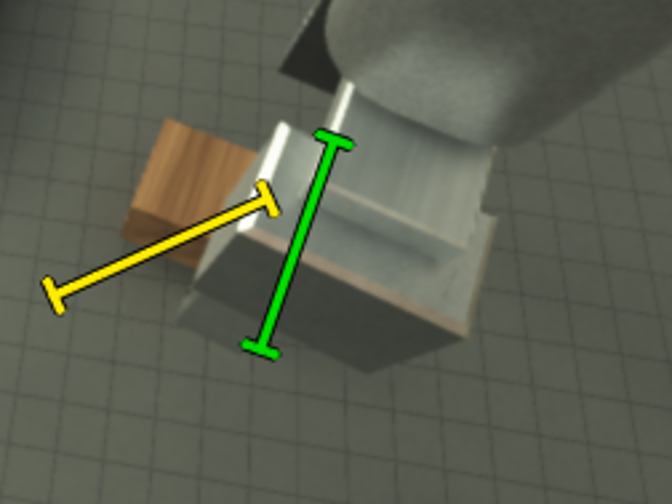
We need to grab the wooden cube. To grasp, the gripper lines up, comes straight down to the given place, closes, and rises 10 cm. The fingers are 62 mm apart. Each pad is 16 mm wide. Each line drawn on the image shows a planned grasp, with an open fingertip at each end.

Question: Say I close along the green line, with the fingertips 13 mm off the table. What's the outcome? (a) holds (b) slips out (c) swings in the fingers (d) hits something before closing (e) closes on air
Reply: e
